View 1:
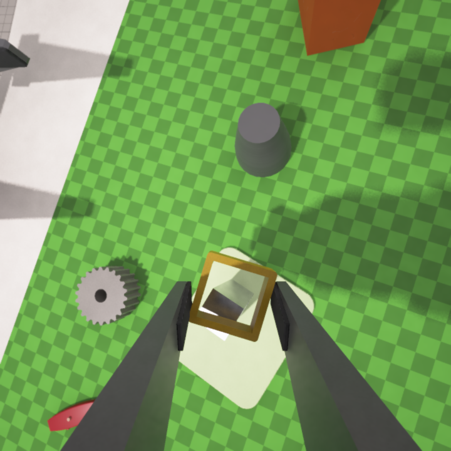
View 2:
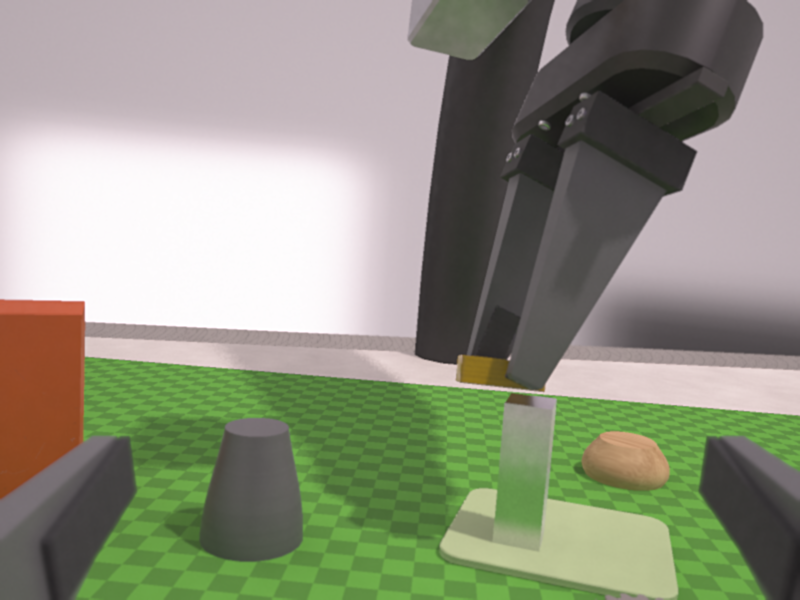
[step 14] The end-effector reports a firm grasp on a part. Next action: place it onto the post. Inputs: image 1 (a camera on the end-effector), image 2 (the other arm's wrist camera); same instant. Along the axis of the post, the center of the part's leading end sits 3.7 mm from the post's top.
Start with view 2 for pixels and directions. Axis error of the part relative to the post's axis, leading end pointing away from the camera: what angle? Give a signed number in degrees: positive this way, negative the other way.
-12

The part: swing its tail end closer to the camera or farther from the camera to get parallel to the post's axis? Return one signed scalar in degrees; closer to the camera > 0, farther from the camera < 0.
12

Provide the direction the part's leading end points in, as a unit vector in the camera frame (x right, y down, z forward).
[-0.11, 0.99, -0.09]

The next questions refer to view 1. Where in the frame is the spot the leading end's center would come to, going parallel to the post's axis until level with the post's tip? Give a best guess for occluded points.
(233, 290)

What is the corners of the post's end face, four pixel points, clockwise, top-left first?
(212, 288), (243, 308), (224, 340), (194, 319)

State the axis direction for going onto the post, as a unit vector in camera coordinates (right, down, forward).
[0.18, 0.10, 0.98]

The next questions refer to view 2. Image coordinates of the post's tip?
(531, 400)

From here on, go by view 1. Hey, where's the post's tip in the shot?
(218, 314)

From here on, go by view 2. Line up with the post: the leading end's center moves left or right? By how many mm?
right, 12.6 mm

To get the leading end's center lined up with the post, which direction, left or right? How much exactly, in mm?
right, 12.6 mm

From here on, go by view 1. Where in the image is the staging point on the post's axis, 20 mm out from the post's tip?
(208, 324)

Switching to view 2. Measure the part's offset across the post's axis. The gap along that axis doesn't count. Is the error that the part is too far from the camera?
Yes

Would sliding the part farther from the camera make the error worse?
Yes

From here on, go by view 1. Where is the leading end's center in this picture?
(232, 291)

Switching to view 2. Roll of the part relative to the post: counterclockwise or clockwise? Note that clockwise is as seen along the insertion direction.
counterclockwise

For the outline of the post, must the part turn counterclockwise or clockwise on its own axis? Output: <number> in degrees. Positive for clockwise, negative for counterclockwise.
14

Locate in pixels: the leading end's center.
(497, 386)

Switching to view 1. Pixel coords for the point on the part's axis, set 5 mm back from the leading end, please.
(232, 294)

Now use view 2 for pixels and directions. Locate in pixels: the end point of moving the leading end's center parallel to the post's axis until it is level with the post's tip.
(497, 396)

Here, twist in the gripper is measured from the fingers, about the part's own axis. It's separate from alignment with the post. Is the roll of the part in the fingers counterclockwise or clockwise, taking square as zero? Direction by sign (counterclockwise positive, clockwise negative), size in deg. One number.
-17

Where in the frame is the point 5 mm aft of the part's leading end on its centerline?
(499, 372)

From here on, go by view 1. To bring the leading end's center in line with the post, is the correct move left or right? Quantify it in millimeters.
left, 6.9 mm

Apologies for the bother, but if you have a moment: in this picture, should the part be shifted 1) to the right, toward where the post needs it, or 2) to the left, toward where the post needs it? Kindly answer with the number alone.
2
